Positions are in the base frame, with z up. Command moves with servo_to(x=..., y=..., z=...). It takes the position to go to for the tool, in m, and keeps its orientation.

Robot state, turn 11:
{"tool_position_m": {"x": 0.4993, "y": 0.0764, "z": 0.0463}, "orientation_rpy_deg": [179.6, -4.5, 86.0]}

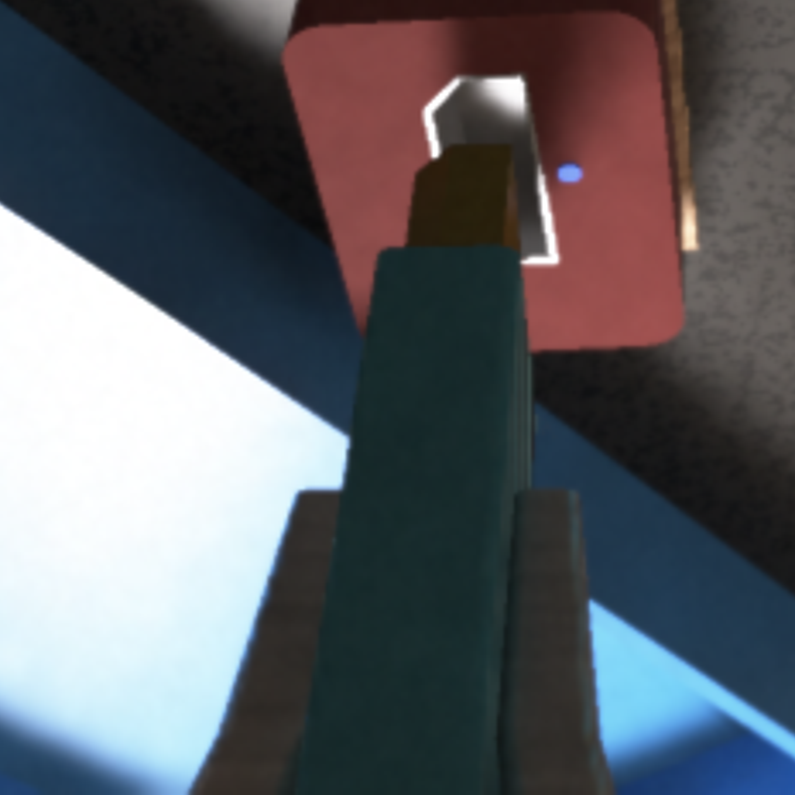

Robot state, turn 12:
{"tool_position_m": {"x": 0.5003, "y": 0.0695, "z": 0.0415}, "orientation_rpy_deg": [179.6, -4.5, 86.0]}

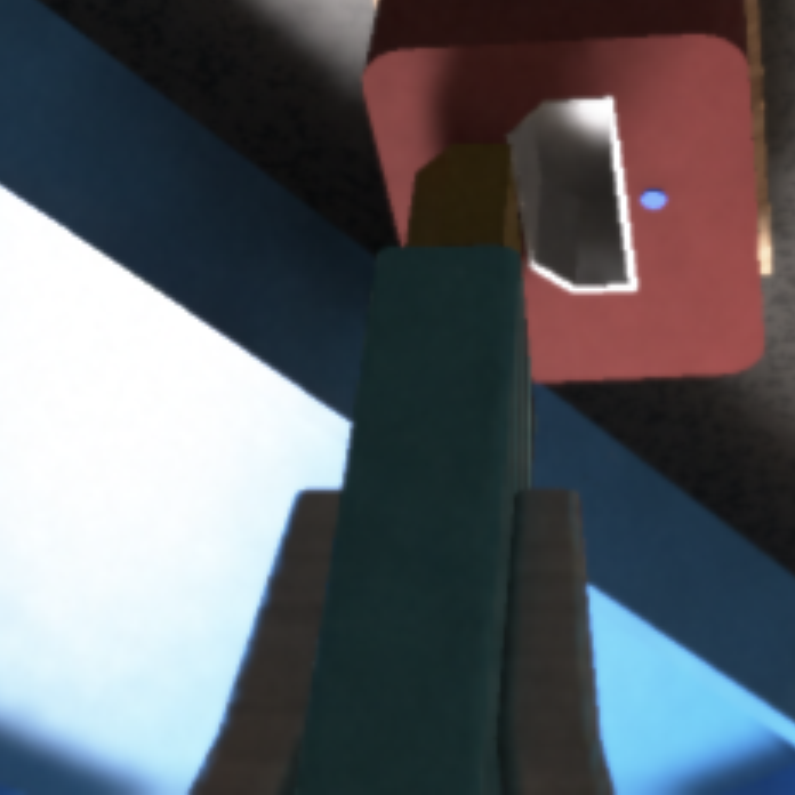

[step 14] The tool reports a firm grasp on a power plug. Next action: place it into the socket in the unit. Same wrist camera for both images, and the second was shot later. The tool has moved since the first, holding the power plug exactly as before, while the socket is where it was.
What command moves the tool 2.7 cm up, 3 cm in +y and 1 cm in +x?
servo_to(x=0.5103, y=0.0995, z=0.0685)
